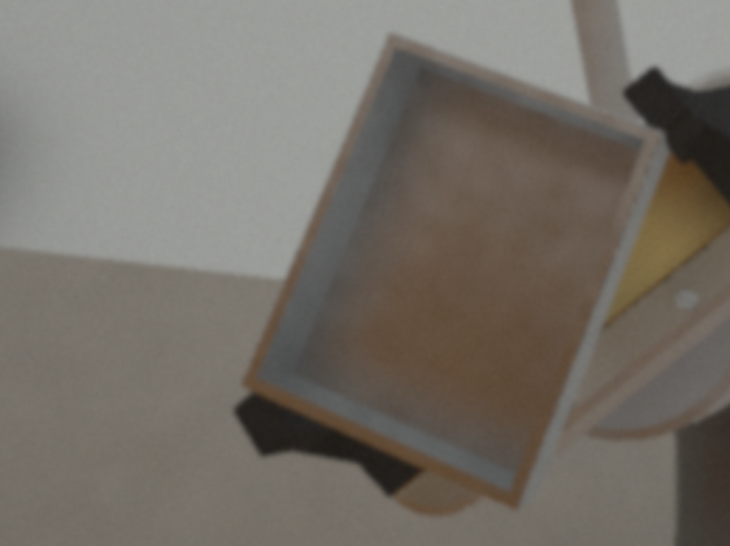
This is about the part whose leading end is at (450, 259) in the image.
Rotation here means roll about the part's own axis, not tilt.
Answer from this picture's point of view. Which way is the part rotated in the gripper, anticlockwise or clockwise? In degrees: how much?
30° anticlockwise
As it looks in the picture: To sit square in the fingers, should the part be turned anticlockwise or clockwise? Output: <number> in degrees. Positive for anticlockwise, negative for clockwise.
-30
